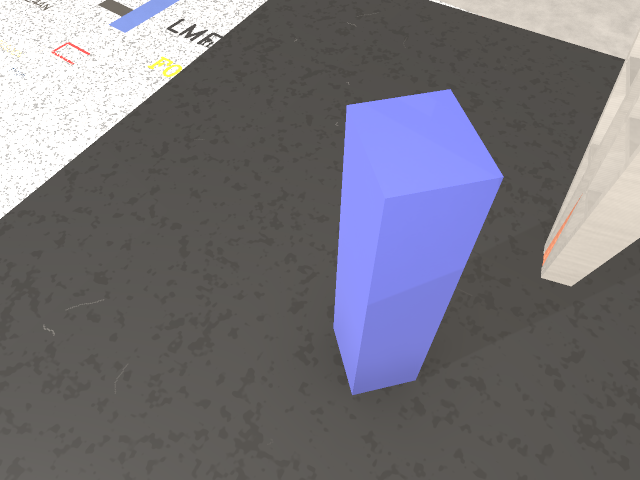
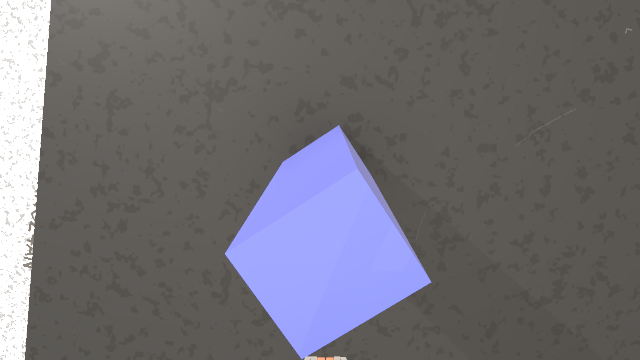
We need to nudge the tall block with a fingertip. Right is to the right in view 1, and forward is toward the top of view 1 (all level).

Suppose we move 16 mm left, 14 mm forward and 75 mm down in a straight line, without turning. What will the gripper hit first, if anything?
The tall block
